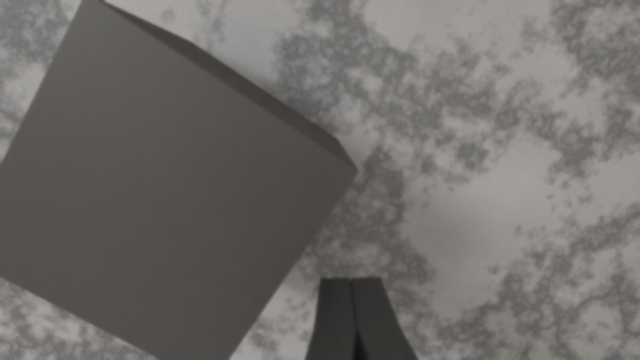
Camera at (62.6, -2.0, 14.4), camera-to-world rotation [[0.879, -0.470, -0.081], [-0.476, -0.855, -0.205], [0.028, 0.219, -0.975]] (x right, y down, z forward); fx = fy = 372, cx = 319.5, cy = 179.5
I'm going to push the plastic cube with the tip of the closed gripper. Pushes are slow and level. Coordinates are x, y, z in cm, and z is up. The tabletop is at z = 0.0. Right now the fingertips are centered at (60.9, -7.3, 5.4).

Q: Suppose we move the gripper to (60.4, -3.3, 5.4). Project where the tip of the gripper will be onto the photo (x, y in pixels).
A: (256, 186)

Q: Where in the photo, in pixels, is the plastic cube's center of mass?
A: (198, 180)

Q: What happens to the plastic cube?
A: It slides, and turns counterclockwise by about 25° (seen from above).

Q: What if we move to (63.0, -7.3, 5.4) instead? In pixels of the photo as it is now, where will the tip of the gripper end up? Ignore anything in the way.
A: (420, 268)

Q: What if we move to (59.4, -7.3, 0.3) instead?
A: (302, 252)
